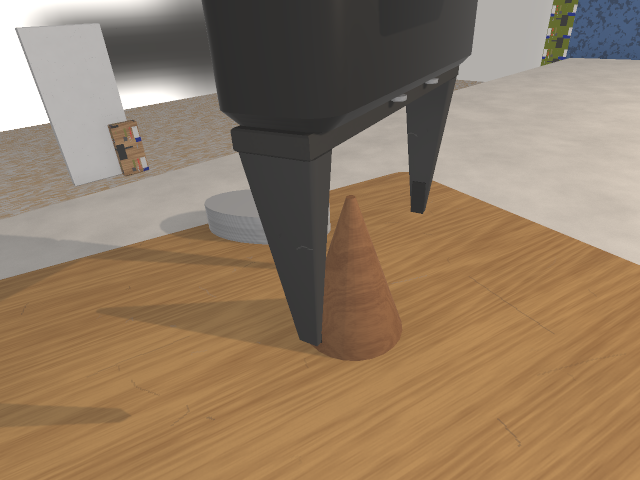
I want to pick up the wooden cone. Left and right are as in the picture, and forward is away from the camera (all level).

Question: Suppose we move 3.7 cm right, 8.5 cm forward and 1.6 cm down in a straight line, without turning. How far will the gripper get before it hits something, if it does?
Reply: About 4.5 cm
